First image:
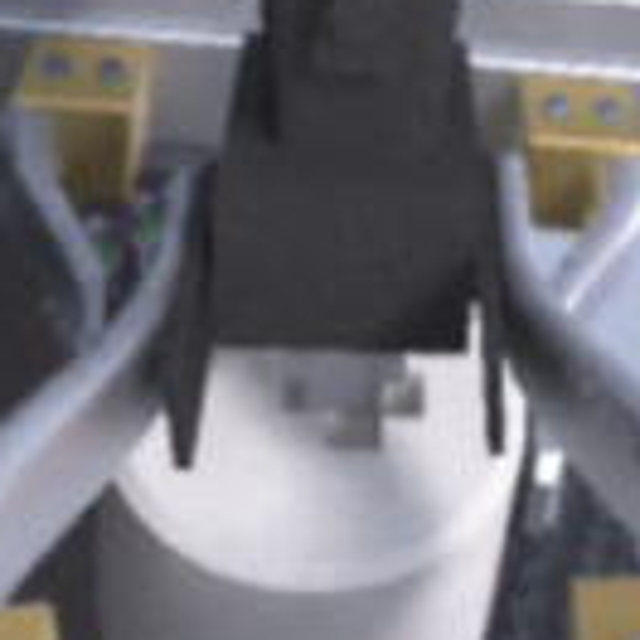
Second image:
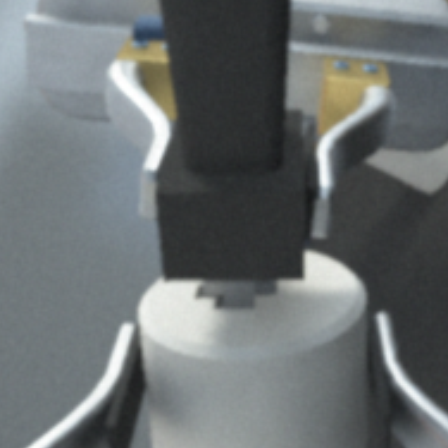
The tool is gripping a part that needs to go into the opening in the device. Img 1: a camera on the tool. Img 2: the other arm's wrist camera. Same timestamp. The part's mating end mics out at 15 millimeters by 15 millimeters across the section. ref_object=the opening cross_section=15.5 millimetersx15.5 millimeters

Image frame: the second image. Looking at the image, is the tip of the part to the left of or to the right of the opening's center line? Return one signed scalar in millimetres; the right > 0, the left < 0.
2

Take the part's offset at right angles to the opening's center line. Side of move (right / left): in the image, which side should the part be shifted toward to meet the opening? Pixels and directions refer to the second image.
Left

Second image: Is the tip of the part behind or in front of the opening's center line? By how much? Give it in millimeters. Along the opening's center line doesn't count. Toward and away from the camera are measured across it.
2 mm in front

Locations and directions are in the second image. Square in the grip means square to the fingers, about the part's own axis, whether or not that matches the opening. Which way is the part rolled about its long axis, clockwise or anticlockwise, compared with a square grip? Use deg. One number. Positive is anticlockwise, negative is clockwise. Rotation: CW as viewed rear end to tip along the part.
1

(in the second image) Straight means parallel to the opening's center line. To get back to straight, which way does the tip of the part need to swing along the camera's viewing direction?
Toward the camera

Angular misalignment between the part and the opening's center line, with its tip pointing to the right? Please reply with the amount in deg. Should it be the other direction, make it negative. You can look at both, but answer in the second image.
-1
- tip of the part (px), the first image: [337, 366]
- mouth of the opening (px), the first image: [355, 390]
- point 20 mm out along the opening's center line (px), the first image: [371, 261]
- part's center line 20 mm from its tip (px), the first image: [347, 209]
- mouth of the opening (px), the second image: [232, 290]
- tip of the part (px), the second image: [241, 285]
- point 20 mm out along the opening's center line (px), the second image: [226, 200]
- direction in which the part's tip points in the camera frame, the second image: [0.00, 0.89, 0.45]
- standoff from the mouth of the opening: 2 mm
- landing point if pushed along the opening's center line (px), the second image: [242, 293]
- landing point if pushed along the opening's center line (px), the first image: [336, 376]
